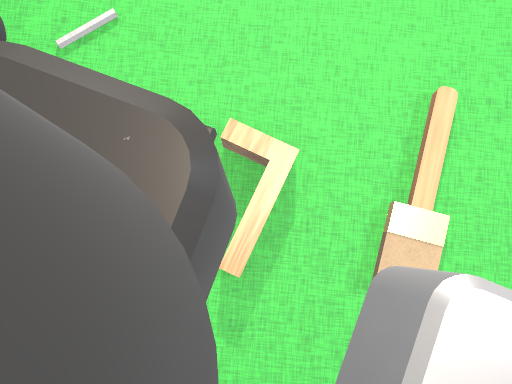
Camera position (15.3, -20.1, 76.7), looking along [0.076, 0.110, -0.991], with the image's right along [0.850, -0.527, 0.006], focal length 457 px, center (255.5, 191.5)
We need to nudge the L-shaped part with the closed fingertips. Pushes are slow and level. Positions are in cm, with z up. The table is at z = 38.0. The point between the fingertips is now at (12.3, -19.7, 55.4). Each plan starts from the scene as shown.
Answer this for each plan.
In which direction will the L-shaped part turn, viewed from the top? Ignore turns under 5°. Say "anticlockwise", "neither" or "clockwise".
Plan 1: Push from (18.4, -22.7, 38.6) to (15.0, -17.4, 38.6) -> clockwise
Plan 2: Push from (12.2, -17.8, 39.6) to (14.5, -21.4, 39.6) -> anticlockwise
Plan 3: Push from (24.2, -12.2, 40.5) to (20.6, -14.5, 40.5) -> neither
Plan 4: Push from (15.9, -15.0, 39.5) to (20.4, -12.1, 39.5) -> clockwise
